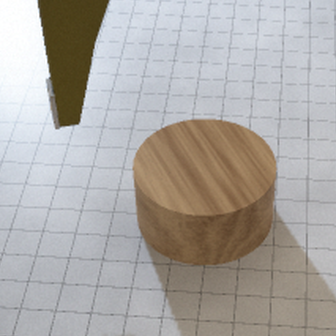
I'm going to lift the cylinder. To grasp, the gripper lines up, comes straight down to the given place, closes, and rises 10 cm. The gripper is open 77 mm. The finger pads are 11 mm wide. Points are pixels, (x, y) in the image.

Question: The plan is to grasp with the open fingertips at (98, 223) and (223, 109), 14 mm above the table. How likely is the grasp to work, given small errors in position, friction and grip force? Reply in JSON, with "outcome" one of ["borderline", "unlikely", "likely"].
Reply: {"outcome": "borderline"}
